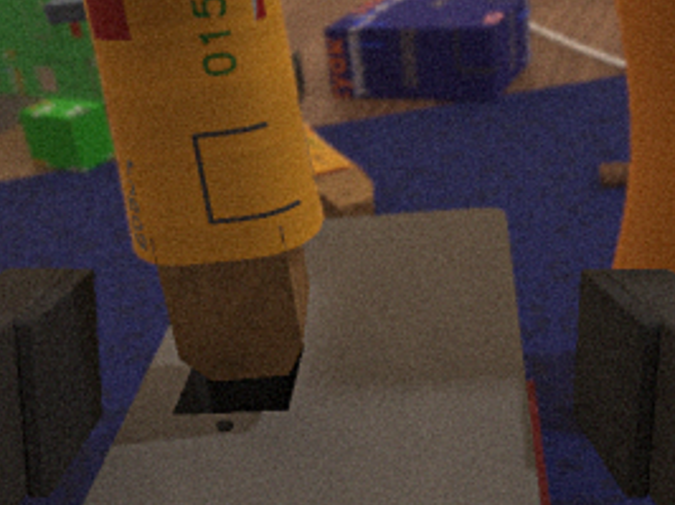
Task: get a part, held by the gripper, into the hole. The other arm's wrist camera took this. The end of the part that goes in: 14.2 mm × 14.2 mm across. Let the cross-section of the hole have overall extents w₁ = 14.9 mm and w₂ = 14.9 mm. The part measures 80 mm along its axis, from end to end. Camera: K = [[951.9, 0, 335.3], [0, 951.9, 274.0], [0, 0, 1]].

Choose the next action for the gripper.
Twist the part 4° clockwise, as seen from its tail end. Move the part 2.2 mm left and 5.8 mm to the far side. Then slide it straight in.

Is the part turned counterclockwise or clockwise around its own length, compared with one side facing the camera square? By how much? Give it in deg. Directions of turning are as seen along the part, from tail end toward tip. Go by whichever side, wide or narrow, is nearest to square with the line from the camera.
clockwise, 12°
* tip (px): (254, 356)
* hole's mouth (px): (241, 378)
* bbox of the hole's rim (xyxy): [171, 344, 304, 415]
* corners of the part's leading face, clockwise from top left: (223, 340), (294, 333), (288, 374), (212, 381)
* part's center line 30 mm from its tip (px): (208, 124)
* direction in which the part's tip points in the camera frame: [0.13, 0.87, 0.47]
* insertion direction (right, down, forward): [0.13, 0.87, 0.47]

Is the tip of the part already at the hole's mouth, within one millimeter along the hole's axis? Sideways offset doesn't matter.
no
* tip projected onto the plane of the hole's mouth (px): (263, 399)
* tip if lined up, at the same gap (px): (232, 336)
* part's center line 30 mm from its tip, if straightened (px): (208, 124)
